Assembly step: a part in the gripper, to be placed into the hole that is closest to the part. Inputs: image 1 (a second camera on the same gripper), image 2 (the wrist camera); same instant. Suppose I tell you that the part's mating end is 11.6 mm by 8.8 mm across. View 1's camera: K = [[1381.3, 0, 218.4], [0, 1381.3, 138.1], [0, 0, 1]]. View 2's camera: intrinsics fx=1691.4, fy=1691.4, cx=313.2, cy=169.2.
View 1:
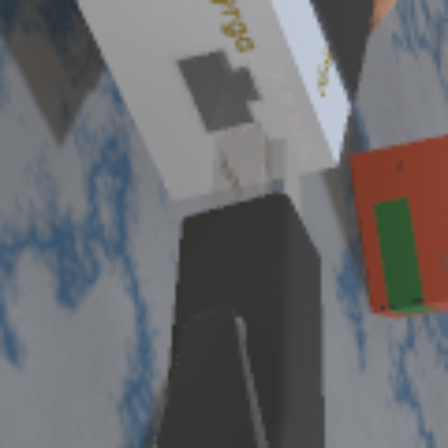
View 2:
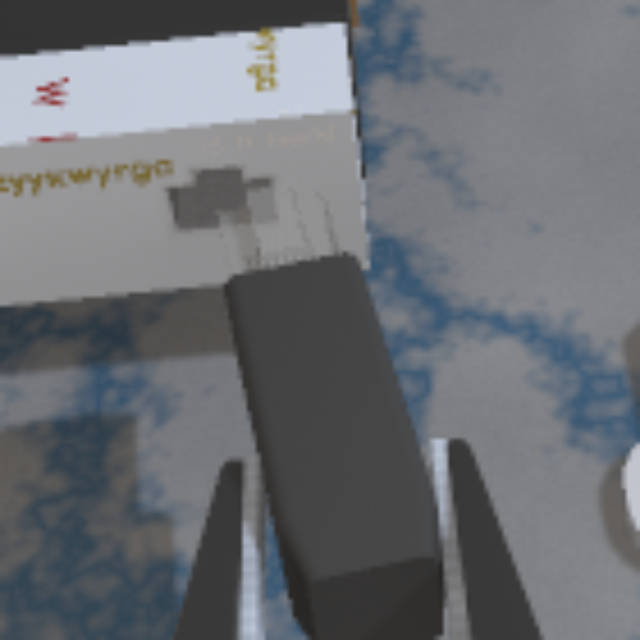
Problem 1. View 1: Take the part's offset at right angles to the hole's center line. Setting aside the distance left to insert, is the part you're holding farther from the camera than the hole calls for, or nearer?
Farther
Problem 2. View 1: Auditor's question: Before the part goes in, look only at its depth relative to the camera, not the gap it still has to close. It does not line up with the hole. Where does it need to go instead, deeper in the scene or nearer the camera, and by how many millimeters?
Nearer the camera, 2.1 mm
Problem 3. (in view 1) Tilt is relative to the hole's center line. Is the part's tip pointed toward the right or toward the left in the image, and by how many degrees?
Toward the left, 10°
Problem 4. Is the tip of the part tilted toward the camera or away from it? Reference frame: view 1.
toward
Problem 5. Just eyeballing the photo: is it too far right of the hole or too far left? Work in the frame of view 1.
It's too far right.
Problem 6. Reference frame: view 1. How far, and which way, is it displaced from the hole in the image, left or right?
7.9 mm right
